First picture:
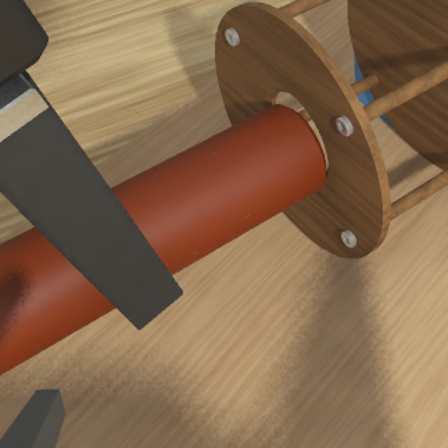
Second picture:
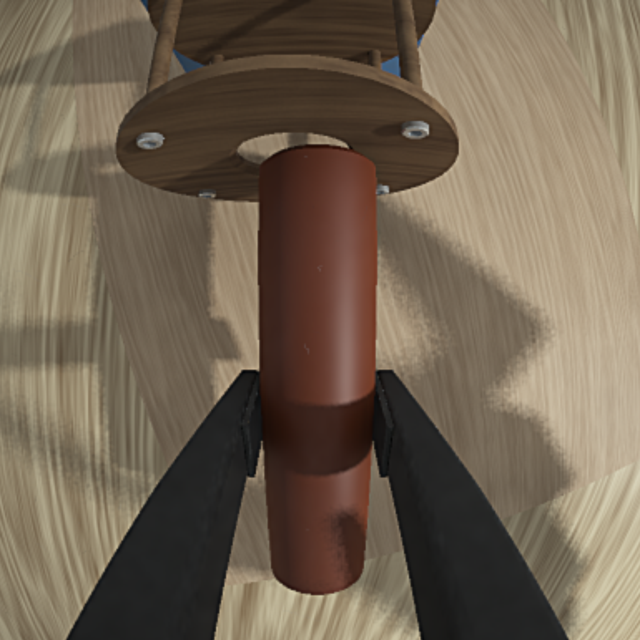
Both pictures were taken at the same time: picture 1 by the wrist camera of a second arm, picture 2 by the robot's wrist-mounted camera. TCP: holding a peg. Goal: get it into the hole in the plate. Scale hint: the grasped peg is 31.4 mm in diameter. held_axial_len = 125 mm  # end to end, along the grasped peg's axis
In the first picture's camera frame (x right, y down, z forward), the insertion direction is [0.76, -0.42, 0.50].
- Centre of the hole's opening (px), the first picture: (295, 136)
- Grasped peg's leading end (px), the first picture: (301, 145)
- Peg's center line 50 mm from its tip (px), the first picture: (166, 218)
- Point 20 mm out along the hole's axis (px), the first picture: (245, 163)
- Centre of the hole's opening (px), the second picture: (293, 159)
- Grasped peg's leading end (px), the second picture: (317, 163)
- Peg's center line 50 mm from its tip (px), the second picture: (317, 342)
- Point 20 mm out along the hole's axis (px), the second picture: (292, 225)
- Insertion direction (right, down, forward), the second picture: [0.00, -0.97, -0.25]
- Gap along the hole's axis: 2.4 mm
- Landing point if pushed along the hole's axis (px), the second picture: (317, 155)
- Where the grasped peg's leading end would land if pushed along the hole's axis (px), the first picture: (307, 141)
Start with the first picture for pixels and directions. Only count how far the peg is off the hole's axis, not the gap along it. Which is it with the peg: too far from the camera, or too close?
Too close to the camera, 6.2 mm.
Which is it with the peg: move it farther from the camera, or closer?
Move it farther from the camera, 6.2 mm.
